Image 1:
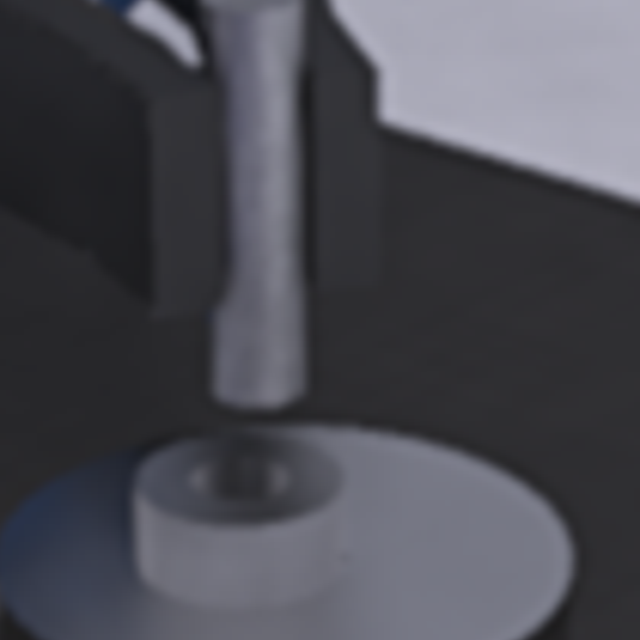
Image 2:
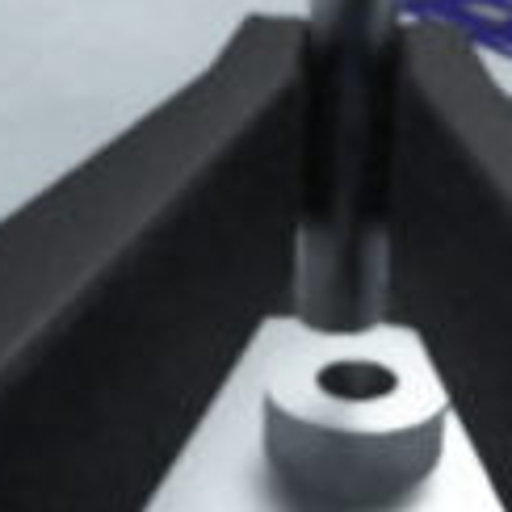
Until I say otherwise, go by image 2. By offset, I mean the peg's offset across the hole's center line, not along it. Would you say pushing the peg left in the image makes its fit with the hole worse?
Yes
